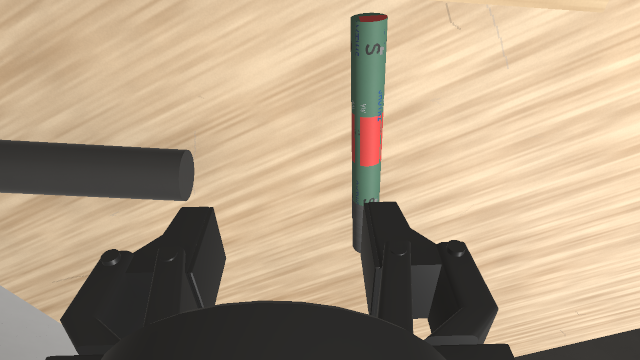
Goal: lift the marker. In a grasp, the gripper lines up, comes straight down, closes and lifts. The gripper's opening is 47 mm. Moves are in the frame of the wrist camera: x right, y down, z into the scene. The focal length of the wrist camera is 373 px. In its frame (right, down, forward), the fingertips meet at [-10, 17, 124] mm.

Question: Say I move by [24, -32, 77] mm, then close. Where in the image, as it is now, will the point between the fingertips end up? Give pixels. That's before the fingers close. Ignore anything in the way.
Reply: [345, 152]

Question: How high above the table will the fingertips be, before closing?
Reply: 8 mm

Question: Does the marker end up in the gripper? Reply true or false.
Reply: true
